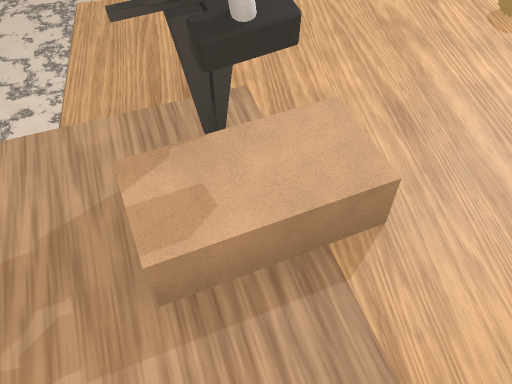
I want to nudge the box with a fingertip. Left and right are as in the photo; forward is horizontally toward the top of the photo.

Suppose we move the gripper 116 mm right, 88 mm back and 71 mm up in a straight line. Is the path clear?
No.
